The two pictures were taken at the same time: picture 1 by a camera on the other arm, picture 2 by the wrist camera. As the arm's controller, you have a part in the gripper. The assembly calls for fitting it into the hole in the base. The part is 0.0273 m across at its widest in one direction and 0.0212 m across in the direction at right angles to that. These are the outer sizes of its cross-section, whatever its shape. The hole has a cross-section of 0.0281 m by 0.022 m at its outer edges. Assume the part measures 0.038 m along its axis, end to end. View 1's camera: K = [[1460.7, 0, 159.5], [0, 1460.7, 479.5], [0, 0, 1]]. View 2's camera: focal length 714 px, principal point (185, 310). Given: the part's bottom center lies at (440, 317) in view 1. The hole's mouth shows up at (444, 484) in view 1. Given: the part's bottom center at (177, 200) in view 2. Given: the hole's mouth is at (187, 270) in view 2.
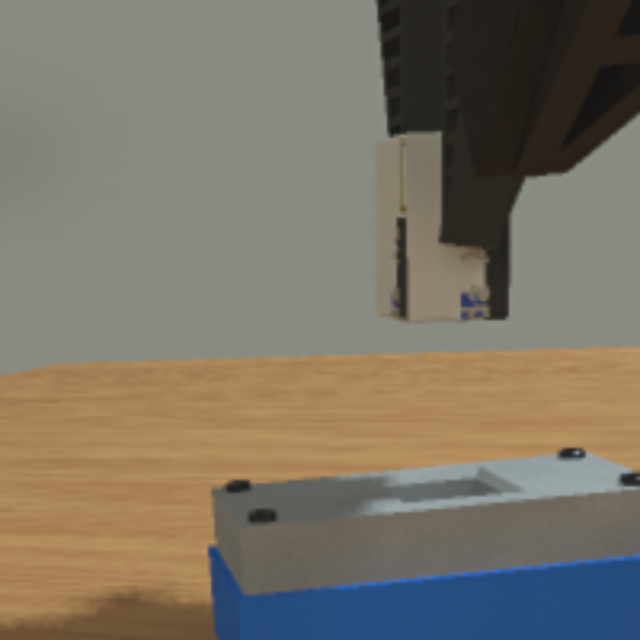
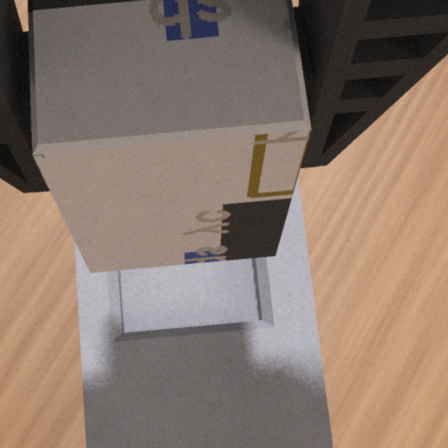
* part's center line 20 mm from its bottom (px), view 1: (440, 222)
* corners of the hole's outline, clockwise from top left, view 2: (113, 225), (251, 212), (263, 318), (121, 331)
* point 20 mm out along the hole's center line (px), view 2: (184, 239)
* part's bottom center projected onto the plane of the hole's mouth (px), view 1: (448, 483)
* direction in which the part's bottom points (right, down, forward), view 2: [0.03, 0.26, 0.96]
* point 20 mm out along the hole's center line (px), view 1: (439, 392)
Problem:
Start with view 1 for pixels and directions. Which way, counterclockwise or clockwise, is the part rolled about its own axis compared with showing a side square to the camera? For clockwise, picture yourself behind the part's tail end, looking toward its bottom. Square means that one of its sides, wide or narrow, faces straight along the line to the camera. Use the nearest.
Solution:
counterclockwise
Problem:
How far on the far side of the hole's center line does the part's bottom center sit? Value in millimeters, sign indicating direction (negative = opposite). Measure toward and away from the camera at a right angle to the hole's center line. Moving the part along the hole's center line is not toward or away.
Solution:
+1.0
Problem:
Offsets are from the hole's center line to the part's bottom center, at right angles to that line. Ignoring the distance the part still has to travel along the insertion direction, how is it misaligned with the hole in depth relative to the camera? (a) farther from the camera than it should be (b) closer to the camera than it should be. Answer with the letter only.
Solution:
a
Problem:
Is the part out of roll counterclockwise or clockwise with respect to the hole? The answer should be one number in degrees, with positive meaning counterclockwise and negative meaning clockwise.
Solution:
0.0
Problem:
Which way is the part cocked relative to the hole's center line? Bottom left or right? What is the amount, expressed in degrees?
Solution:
2.9° left
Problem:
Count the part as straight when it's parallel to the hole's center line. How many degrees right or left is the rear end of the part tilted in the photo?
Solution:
2.9° right.
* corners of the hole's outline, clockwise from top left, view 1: (379, 478), (474, 469), (514, 490), (410, 500)
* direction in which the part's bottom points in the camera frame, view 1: [0.03, 0.99, 0.17]
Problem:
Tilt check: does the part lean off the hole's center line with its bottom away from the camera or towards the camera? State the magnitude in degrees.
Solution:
0.7° towards
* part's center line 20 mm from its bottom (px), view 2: (171, 133)
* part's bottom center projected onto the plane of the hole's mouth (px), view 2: (183, 265)
